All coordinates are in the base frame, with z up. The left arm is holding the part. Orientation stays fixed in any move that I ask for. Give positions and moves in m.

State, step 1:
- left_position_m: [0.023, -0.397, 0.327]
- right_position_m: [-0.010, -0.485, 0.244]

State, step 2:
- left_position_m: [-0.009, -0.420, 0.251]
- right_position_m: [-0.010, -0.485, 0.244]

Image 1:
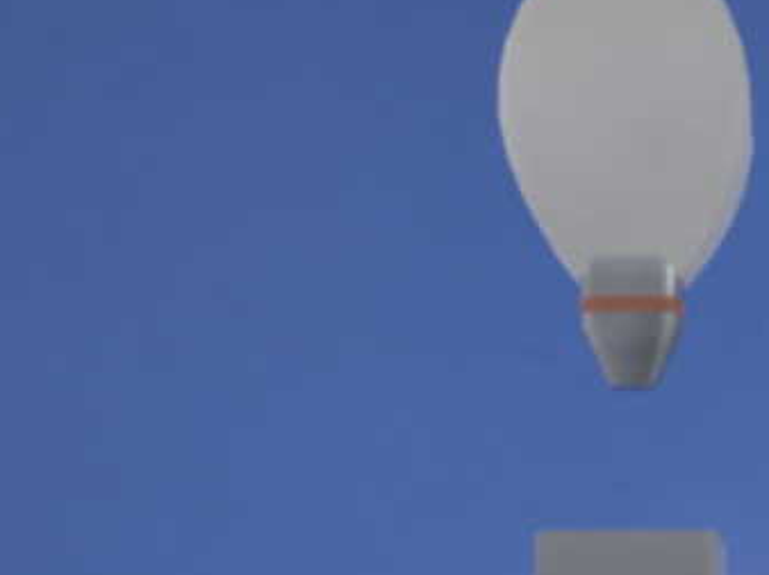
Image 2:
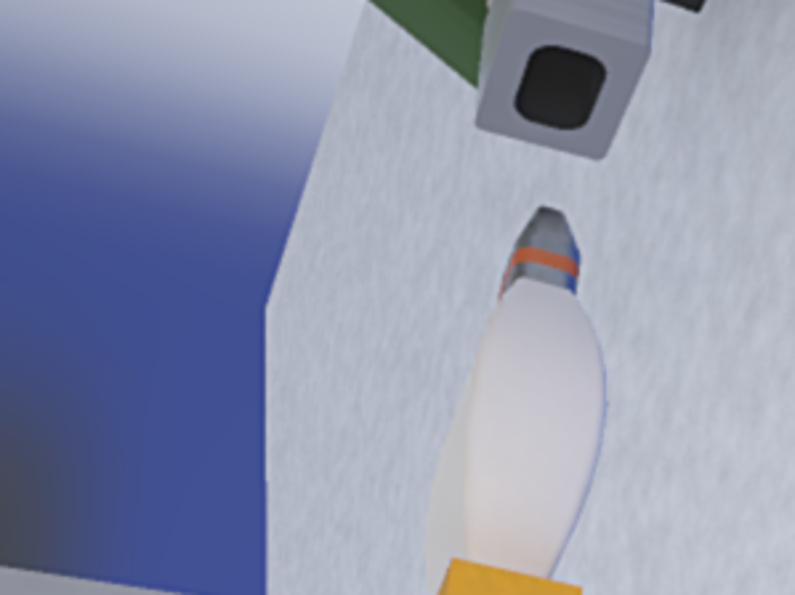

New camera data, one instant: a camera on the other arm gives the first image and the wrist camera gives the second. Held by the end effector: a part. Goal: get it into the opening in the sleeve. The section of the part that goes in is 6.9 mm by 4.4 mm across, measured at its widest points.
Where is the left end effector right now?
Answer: [-0.009, -0.420, 0.251]
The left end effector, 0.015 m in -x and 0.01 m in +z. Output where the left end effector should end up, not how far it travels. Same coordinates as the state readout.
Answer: [-0.024, -0.420, 0.261]
